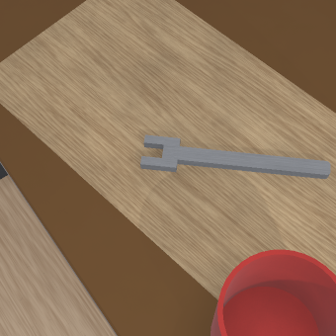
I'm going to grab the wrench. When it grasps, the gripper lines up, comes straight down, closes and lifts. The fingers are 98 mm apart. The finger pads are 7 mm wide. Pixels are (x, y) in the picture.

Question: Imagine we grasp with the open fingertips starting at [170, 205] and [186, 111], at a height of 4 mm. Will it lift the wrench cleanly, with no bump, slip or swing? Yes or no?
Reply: Yes
